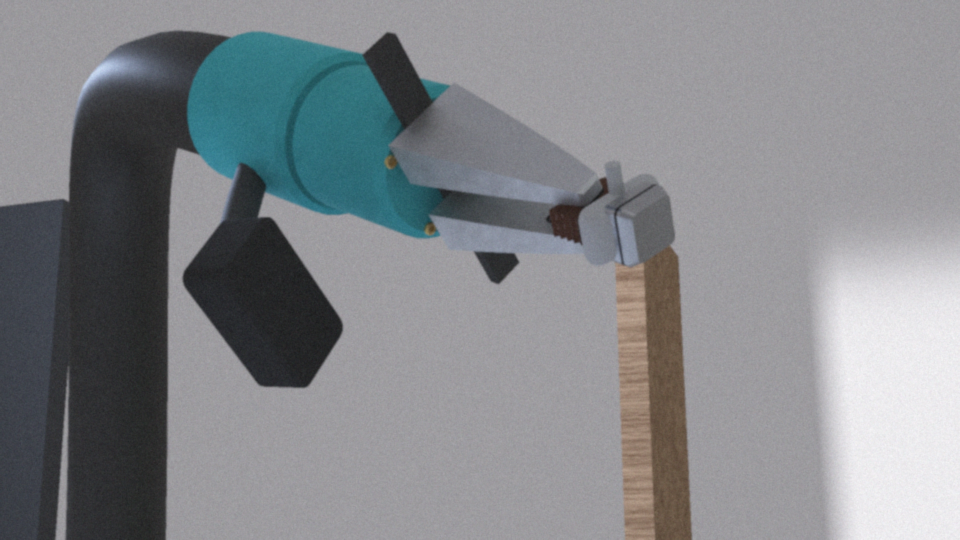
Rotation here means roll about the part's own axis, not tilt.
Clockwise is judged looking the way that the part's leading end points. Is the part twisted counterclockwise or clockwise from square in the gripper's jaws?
Counterclockwise
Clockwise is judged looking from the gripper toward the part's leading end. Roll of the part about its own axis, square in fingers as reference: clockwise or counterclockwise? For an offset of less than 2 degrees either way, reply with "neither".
Counterclockwise
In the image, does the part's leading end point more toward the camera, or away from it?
Toward
